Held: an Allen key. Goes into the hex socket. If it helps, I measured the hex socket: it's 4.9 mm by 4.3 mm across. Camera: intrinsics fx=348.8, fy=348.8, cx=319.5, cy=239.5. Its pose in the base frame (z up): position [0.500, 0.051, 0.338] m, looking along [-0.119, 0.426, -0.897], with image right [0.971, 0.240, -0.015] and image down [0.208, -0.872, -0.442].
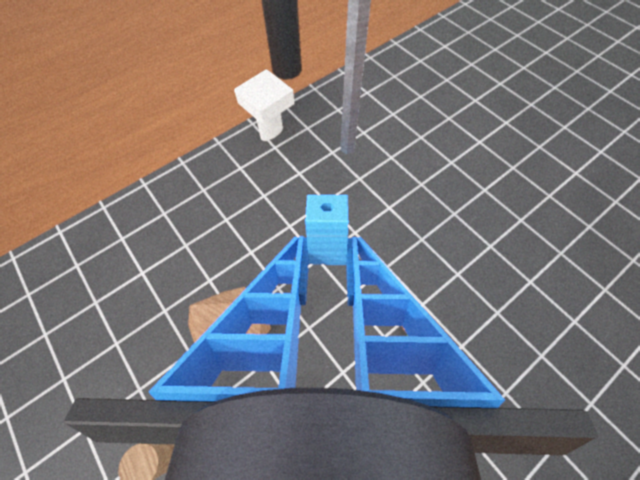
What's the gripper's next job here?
Swing the Allen key's rear end 16° away from the camera, pivoting on its tip. Turn it 22° clockwise, as seen from its rear end. Move the Allen key 6 mm left. Then slide it straight in.
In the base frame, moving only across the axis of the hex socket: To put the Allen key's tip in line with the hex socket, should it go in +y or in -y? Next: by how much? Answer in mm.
-y, 1 mm
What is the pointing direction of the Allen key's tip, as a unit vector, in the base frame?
[0.00, 0.00, -1.00]
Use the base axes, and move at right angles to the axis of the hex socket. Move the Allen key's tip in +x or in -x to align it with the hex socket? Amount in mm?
-x, 6 mm
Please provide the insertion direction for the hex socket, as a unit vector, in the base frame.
[0.08, -0.27, -0.96]
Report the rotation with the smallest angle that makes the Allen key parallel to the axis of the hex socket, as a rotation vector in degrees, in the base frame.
[-16, -5, 0]
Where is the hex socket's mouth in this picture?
[327, 207]
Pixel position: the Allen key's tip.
[347, 148]
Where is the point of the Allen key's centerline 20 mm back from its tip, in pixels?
[352, 91]
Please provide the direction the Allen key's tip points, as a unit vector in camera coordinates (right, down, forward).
[0.02, 0.44, 0.90]
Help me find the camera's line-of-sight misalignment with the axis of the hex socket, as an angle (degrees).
48°
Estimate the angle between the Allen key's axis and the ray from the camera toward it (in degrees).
41°
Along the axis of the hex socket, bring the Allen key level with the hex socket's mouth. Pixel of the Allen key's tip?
[345, 207]
